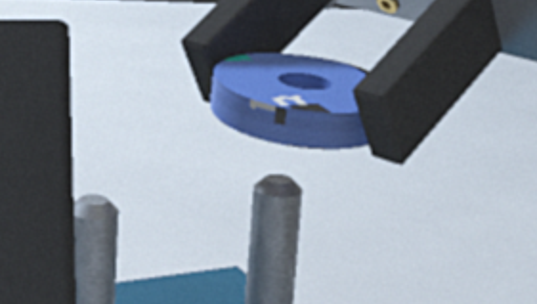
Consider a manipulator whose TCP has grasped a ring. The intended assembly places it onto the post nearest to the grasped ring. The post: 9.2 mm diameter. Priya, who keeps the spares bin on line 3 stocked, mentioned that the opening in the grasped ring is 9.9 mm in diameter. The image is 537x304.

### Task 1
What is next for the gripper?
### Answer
Swing the ring's top 3° left, pivoting on its lower end. Move the ring 3.0 mm left and 1.5 mm to the far side. Then guide it straight on.

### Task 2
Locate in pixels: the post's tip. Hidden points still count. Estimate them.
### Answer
(278, 178)

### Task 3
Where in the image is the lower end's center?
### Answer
(299, 117)

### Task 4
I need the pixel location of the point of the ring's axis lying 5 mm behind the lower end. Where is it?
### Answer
(303, 91)

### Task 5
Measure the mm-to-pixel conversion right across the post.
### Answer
5.4

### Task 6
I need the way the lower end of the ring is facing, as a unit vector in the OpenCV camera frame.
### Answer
[-0.08, 0.95, 0.32]

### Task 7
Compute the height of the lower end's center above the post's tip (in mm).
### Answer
12.7 mm

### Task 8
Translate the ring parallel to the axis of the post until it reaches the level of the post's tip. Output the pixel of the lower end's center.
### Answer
(294, 182)
